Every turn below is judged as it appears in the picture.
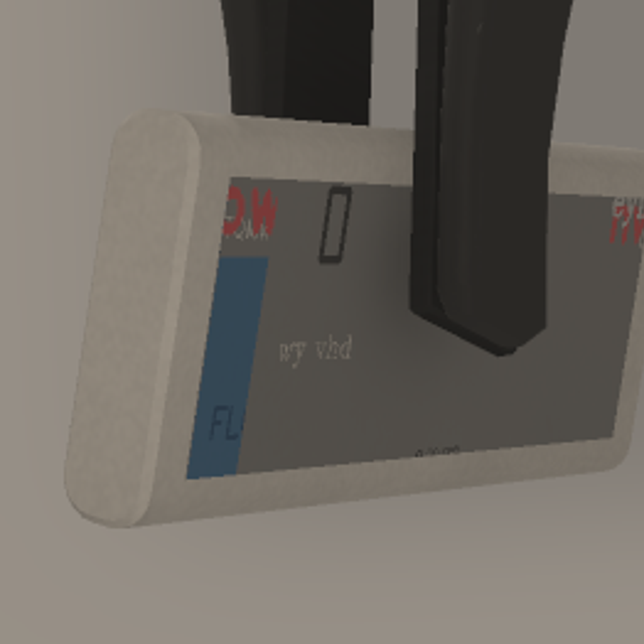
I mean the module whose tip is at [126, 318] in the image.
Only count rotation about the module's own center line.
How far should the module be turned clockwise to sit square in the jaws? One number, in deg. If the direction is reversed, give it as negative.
-19.1
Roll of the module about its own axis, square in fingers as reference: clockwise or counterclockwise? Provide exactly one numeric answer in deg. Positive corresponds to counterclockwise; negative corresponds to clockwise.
-19.1
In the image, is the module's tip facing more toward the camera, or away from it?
toward
